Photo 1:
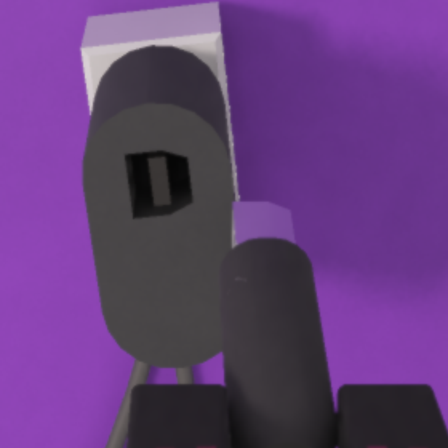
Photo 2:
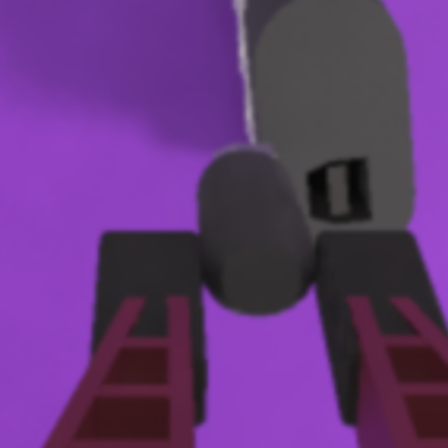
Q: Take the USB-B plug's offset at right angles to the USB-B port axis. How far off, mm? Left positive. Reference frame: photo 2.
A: 11.5 mm

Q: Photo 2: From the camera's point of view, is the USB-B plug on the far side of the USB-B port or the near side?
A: The near side

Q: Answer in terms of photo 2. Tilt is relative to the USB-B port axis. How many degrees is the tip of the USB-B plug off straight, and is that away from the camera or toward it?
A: 7°, away from the camera

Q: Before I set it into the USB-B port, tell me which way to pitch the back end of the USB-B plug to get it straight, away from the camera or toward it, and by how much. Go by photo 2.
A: Away from the camera by 7°

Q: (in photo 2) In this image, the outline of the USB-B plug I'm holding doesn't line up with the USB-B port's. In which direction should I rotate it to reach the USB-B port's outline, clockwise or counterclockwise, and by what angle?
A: Counterclockwise, 7°.

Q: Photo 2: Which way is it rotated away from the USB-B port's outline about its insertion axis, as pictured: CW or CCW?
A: CW
